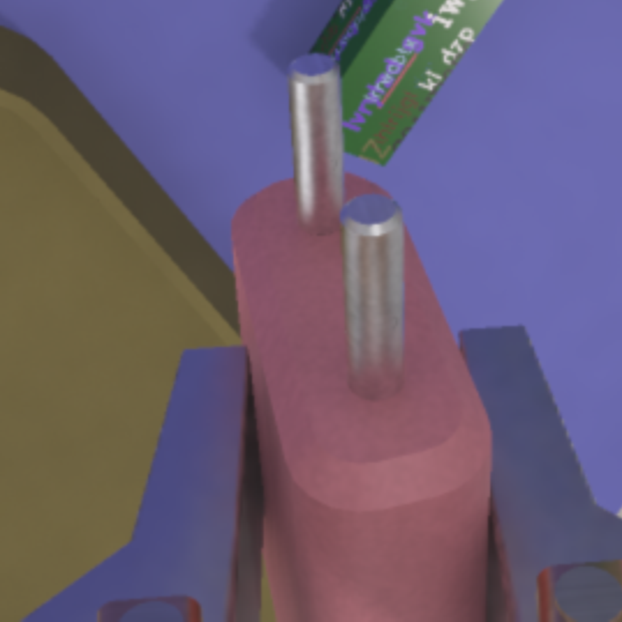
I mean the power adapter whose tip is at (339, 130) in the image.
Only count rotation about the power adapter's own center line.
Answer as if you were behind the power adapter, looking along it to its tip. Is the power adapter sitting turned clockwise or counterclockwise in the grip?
Clockwise
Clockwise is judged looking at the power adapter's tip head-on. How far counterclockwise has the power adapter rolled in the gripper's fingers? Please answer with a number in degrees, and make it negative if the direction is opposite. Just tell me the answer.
11
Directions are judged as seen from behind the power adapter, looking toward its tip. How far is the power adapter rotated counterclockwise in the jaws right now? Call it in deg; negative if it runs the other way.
-11
